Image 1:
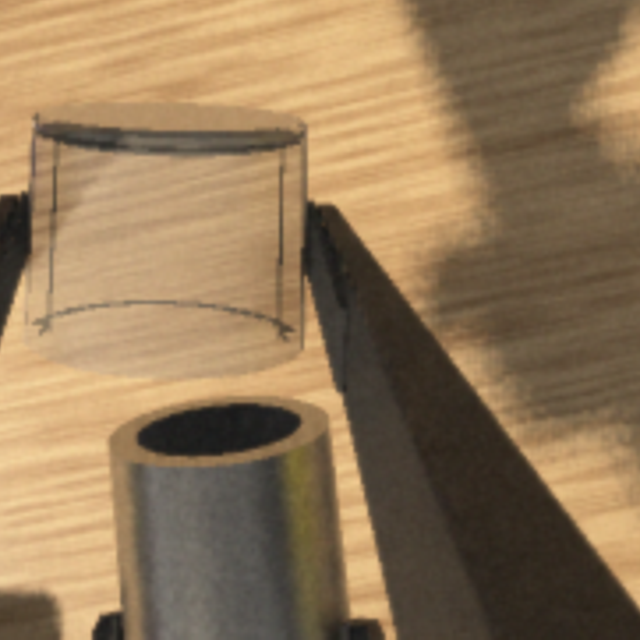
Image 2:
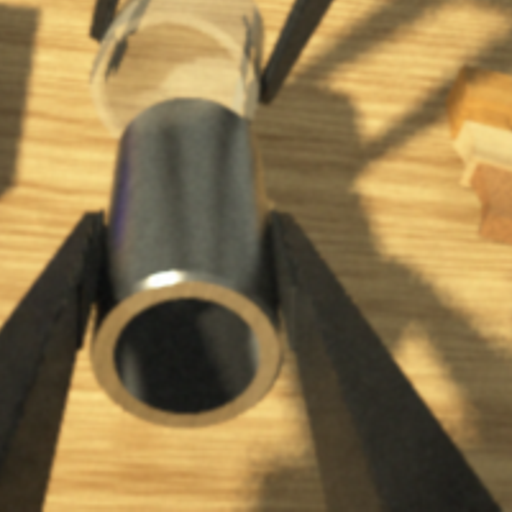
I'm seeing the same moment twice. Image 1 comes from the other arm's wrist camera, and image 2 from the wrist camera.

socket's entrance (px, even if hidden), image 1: (163, 336)
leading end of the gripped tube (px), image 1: (218, 428)
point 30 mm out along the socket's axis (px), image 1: (156, 567)
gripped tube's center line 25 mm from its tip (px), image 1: (237, 620)
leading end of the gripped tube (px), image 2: (188, 161)
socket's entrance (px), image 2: (172, 90)
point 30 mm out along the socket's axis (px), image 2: (149, 165)
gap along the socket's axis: 14.1 mm
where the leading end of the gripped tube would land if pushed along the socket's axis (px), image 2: (196, 126)
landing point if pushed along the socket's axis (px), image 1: (221, 324)
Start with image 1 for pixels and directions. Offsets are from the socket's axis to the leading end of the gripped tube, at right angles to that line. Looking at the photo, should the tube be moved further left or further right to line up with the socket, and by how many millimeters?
Further left, 8.1 mm
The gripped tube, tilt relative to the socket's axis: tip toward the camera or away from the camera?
away
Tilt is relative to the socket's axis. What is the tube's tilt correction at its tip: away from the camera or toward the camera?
The tip needs 2° toward the camera.
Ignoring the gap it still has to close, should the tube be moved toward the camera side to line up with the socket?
Yes
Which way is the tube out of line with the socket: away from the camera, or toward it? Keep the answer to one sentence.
It is out of line away from the camera.
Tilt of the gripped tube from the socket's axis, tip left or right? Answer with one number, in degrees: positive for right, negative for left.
-7
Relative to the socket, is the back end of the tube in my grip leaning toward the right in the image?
Yes
